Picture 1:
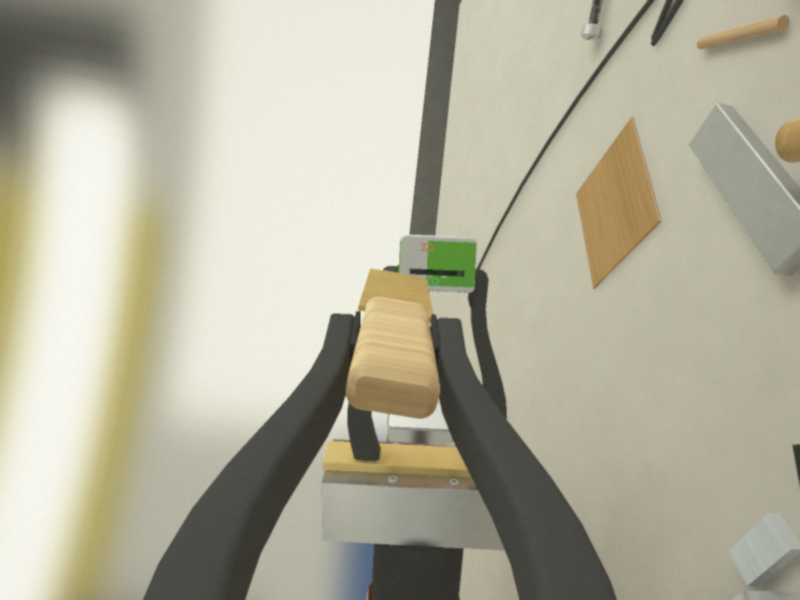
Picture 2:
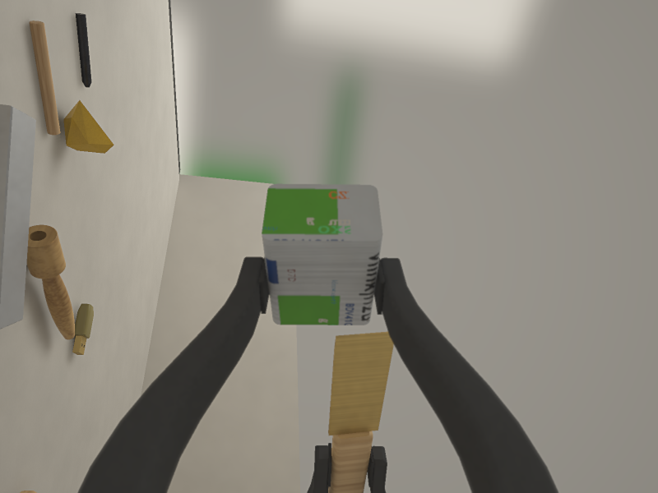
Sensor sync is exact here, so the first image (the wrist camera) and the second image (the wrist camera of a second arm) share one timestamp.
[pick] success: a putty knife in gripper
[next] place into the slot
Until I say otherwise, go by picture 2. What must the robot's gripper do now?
Tilt the putty knife's tail end 11.1° away from the camera, pivoting on its tip. Roll it 7.6° counterclockwise, as seen from its tail end. Shift the putty knife 18 mm left. Then slide it straight in.
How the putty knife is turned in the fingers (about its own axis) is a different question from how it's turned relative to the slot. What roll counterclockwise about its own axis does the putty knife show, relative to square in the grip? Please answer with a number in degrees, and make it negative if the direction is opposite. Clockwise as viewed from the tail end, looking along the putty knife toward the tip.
-7.6
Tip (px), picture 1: [397, 273]
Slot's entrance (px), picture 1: [437, 272]
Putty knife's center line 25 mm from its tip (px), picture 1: [397, 285]
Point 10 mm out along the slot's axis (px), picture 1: [438, 272]
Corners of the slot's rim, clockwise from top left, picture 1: [409, 268], [464, 270], [464, 276], [409, 274]
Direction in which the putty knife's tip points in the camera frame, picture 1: [0.00, -0.23, 0.97]
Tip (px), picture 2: [365, 334]
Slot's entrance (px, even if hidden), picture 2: [321, 306]
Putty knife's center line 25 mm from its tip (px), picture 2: [360, 373]
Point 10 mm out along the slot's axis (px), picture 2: [321, 321]
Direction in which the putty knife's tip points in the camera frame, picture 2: [0.04, -0.81, -0.59]
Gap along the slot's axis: 17 mm
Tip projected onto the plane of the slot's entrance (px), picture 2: [369, 309]
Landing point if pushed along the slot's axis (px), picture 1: [398, 273]
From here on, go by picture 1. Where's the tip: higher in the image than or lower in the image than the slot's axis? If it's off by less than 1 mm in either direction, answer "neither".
neither
